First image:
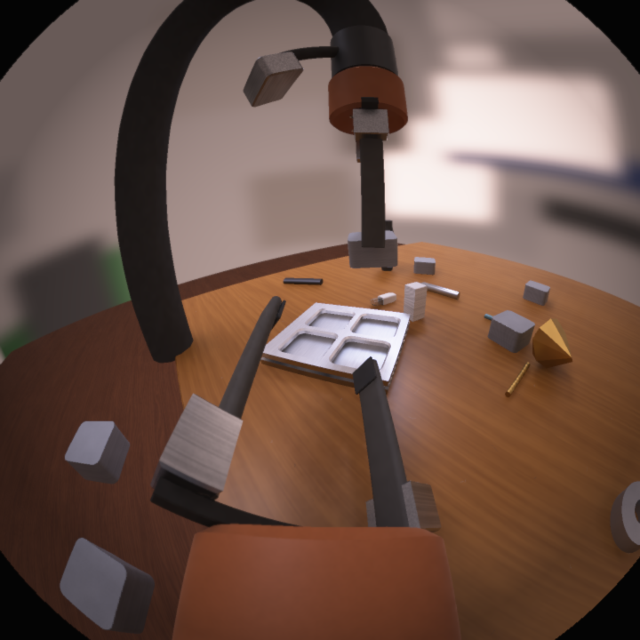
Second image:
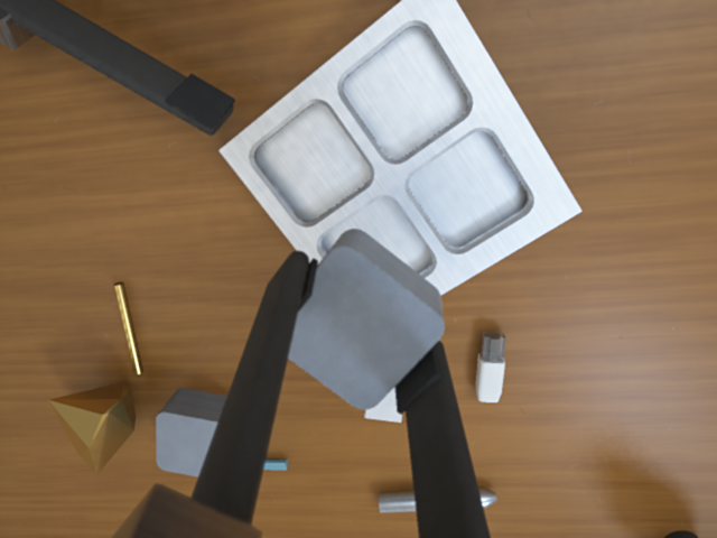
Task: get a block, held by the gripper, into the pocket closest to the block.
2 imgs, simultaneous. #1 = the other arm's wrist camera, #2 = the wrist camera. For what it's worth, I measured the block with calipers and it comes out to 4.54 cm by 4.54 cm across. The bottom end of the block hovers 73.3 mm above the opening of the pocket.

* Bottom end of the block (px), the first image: (373, 260)
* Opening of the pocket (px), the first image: (376, 324)
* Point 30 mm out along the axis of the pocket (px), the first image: (376, 299)
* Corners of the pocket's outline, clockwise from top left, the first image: (362, 313), (400, 318), (392, 337), (350, 331)
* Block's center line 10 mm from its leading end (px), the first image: (372, 250)
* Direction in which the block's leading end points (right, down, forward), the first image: [0.12, 0.87, 0.47]
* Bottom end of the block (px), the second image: (363, 304)
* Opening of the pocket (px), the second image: (376, 254)
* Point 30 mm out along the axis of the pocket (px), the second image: (371, 275)
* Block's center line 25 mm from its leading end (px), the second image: (354, 331)
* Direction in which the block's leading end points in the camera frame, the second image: [0.12, -0.29, 0.95]
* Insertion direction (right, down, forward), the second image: [0.10, -0.35, 0.93]
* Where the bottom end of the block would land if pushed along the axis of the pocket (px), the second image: (376, 245)
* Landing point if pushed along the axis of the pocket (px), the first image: (373, 325)
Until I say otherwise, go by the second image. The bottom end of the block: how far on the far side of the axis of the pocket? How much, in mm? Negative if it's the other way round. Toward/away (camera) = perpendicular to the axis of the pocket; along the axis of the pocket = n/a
-5
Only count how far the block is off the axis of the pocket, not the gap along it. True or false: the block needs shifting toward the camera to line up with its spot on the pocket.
False
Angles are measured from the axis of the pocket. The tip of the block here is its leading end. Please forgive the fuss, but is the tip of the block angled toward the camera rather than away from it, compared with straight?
No
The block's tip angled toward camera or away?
away
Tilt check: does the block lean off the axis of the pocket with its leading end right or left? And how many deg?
Right, 2°
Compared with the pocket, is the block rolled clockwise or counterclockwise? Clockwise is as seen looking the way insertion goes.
Counterclockwise
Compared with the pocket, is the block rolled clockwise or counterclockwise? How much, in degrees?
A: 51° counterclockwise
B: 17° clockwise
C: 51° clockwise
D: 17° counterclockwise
D
